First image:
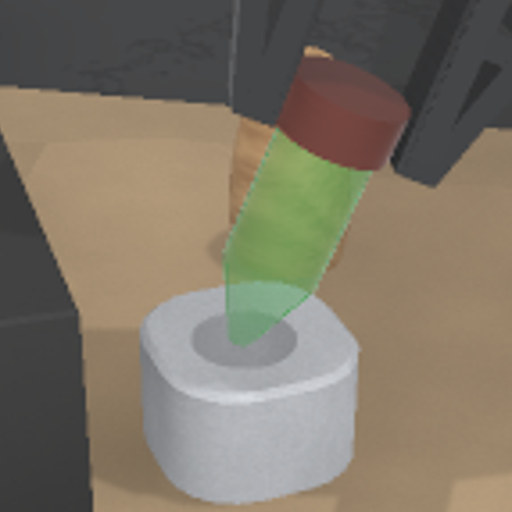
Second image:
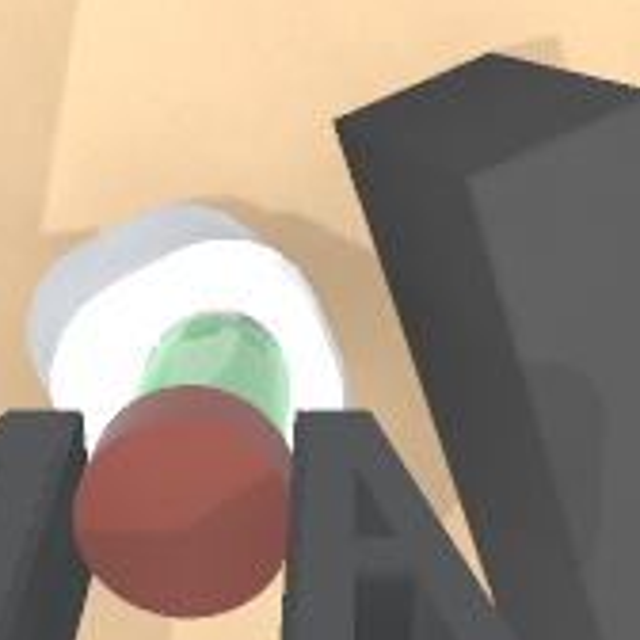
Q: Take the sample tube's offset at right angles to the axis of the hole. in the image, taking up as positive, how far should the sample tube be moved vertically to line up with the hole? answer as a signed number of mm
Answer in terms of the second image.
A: -5 mm
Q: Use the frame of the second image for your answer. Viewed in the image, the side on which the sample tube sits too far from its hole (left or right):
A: Right
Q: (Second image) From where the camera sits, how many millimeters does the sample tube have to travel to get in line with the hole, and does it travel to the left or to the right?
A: 1 mm, to the left
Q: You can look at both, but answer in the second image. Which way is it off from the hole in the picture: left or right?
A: Right
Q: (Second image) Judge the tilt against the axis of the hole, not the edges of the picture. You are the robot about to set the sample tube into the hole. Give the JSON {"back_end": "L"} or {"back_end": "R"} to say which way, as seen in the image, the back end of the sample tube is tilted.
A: {"back_end": "L"}
